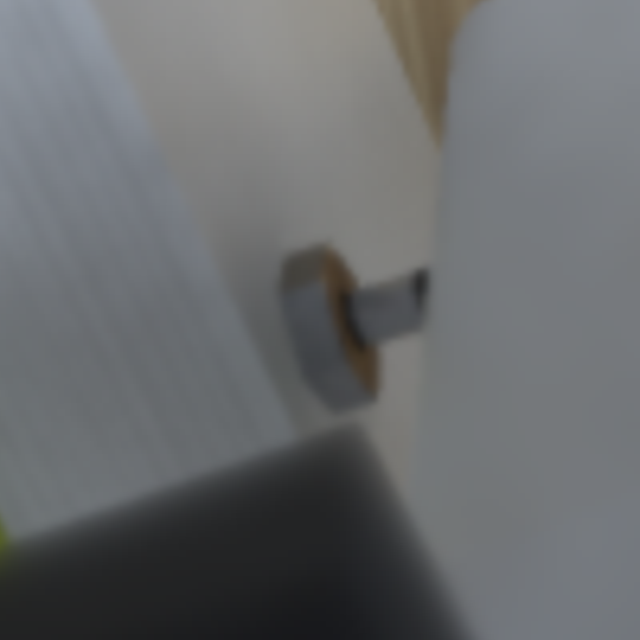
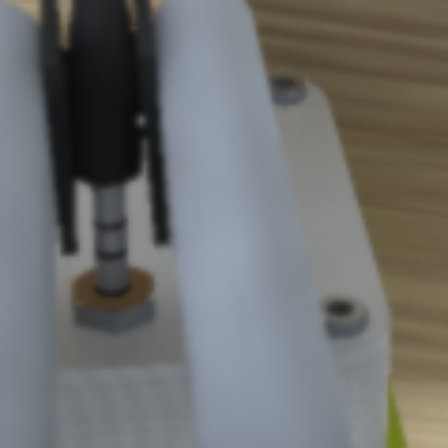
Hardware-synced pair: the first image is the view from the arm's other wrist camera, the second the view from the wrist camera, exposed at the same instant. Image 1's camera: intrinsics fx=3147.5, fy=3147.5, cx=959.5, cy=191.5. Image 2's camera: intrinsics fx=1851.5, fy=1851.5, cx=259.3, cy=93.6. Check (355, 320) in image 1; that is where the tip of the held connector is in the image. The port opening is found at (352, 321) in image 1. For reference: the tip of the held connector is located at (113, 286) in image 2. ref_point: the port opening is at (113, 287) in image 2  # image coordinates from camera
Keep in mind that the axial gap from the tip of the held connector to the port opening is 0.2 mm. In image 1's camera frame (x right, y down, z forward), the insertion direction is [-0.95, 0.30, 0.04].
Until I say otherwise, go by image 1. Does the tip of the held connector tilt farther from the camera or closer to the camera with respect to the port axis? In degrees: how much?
0 degrees
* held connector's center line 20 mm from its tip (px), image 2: (105, 117)
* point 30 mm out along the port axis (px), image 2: (100, 27)
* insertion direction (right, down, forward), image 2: [0.00, 0.89, 0.46]
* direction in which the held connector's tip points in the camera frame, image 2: [0.00, 0.89, 0.46]
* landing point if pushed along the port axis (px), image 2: (113, 287)
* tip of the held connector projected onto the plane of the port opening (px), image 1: (352, 321)
